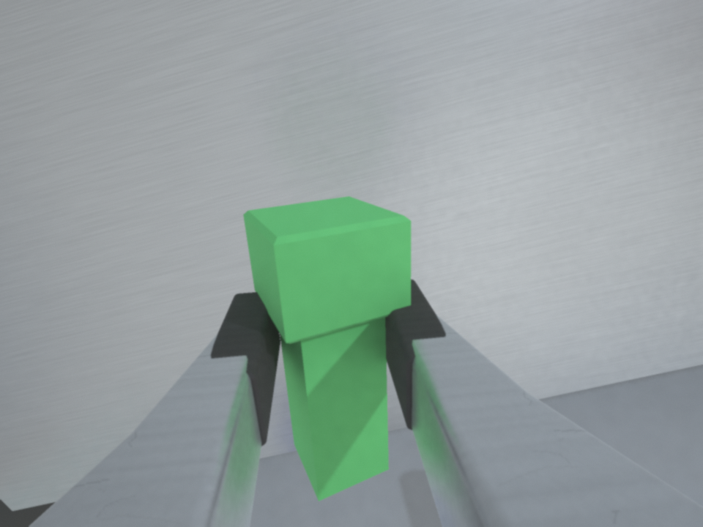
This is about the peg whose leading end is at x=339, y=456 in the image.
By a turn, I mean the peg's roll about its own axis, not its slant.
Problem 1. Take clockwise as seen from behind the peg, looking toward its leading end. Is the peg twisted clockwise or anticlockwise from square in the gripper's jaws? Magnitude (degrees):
anticlockwise, 20°
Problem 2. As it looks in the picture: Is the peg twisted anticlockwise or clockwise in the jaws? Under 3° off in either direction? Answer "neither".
anticlockwise
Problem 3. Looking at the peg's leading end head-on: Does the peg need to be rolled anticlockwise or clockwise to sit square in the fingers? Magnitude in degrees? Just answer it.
anticlockwise, 20°
